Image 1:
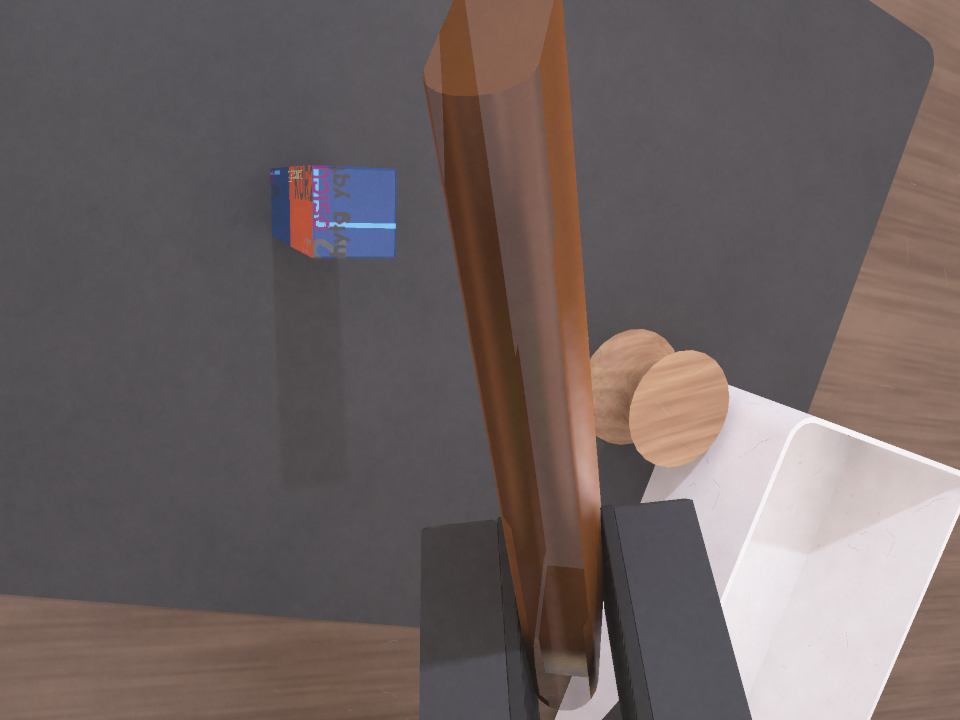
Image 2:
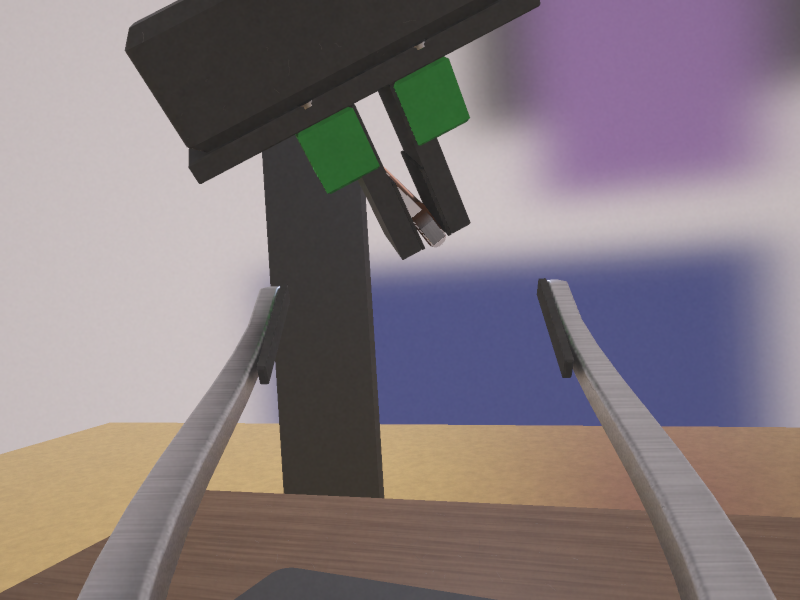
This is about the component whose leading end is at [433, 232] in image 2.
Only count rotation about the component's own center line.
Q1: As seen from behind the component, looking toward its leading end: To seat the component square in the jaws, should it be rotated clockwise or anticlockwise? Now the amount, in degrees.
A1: 12° anticlockwise
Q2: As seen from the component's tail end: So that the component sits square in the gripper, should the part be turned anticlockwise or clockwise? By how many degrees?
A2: 12° anticlockwise
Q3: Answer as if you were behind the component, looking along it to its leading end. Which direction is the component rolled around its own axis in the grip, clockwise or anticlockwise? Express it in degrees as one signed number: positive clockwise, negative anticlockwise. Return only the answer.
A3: 12
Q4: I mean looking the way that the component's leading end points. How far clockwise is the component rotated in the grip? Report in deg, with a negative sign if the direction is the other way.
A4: 12
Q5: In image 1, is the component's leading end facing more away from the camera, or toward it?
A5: away
